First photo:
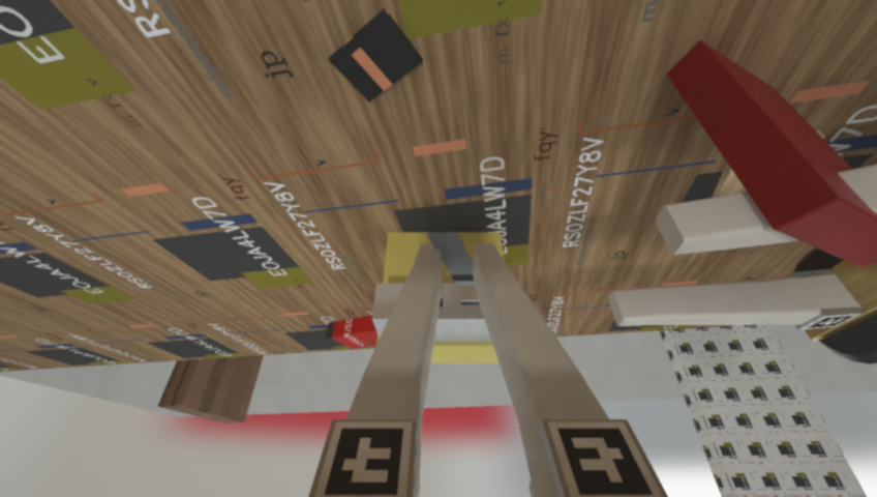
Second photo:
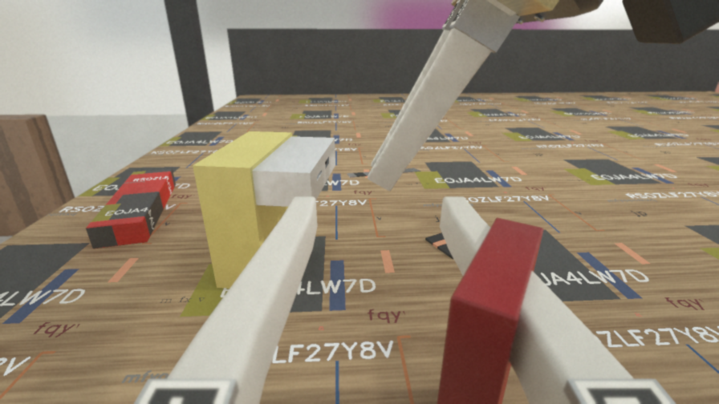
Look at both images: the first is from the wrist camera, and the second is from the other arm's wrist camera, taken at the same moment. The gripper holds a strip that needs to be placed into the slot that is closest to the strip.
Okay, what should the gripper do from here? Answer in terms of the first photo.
Tilt the strip's tail end 17.2° to the right and 4.8° further from the camera, pivoting on its tip. Twist it 10.7° anticlockwise, as seen from its tail end. Shift the strip 4.5 mm to the right and 0.6 mm nearer to the camera. Then slide it straight in.

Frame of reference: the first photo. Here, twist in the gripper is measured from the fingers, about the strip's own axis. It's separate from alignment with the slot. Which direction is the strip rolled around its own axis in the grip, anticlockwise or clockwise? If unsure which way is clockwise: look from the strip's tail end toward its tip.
Clockwise
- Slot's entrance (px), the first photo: [475, 302]
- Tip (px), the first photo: [468, 284]
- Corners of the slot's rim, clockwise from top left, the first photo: [461, 301], [488, 301], [488, 304], [461, 304]
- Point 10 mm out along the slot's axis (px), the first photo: [476, 293]
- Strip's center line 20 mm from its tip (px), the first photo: [457, 263]
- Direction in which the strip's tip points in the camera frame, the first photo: [0.31, 0.53, 0.79]
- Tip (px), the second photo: [348, 175]
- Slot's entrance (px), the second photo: [319, 174]
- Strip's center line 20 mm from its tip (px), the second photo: [380, 172]
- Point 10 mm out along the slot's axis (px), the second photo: [336, 175]
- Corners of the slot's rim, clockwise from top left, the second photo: [321, 169], [322, 172], [317, 180], [316, 177]
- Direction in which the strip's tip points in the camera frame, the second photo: [-0.98, 0.10, -0.17]
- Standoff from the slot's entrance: 16.7 mm
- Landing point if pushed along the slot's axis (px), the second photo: [321, 174]
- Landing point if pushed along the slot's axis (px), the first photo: [466, 300]
